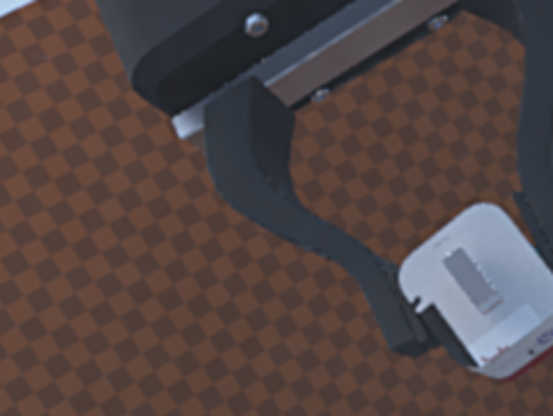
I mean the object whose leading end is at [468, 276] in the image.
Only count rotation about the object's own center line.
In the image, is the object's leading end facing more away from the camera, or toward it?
Toward
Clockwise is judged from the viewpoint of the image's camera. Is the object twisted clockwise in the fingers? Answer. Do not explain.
No
